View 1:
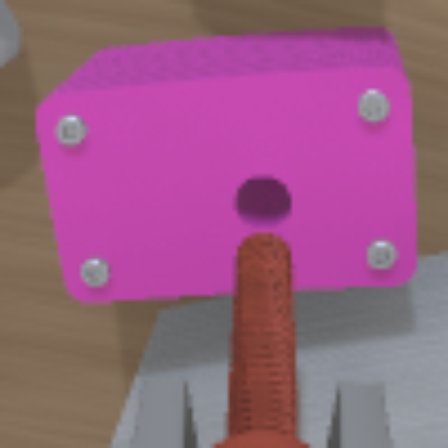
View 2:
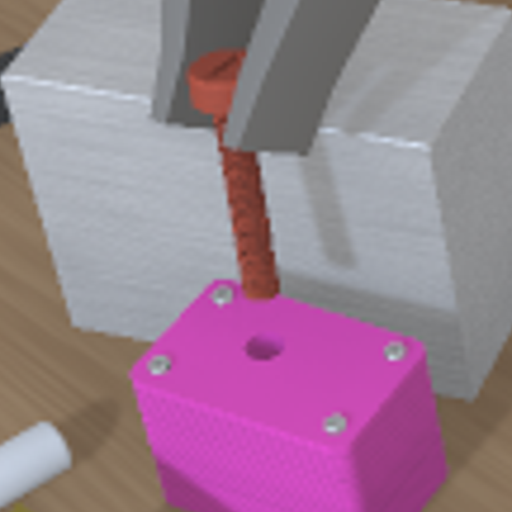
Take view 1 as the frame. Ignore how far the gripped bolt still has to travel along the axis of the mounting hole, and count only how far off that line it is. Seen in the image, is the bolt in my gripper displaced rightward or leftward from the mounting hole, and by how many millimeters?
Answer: Rightward, 1.6 mm
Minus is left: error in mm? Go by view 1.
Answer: 1.6 mm
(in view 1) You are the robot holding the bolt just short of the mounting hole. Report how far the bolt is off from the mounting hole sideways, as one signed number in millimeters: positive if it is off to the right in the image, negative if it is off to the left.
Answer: +1.6 mm
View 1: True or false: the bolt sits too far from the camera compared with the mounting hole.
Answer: True
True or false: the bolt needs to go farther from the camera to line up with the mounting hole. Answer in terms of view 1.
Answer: False
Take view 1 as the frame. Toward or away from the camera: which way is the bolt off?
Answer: Away from the camera
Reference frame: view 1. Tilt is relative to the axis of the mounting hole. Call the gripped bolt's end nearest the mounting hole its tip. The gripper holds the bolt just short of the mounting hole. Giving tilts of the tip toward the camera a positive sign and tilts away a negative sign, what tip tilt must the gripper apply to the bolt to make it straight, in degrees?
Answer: -6.5°
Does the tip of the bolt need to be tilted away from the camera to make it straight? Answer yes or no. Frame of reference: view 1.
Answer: yes
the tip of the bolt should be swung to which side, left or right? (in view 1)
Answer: right
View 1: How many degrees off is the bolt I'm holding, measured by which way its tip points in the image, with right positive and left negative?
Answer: -4.9°
